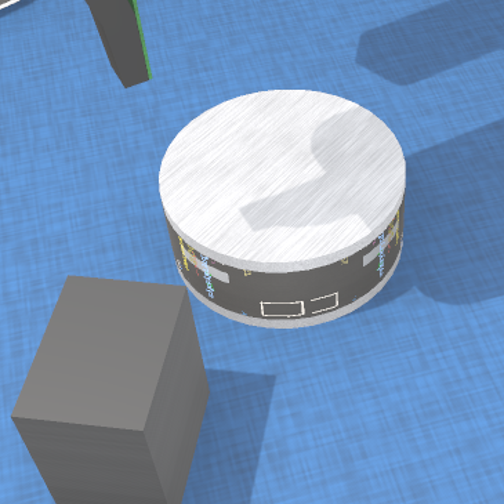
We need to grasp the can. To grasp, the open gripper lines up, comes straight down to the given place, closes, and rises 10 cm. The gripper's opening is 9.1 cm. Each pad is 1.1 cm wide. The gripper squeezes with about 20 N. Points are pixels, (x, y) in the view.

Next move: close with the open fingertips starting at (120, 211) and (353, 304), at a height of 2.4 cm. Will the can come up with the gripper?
No
